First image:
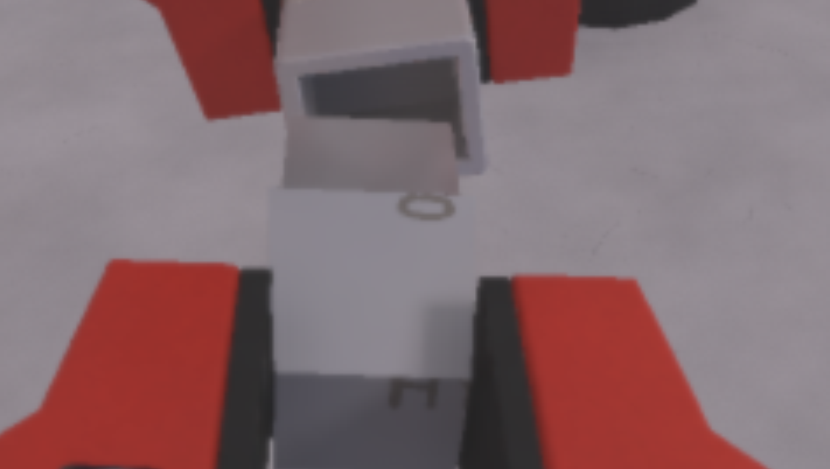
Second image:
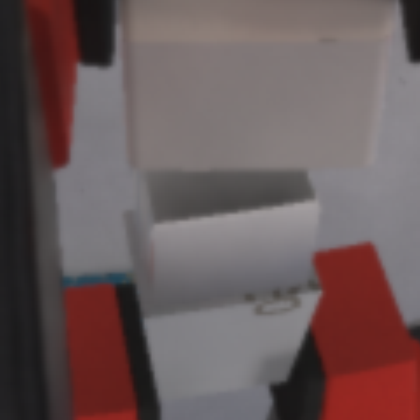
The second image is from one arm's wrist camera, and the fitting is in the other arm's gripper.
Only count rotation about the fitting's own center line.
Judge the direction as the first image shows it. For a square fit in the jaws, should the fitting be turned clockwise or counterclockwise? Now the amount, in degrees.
0°
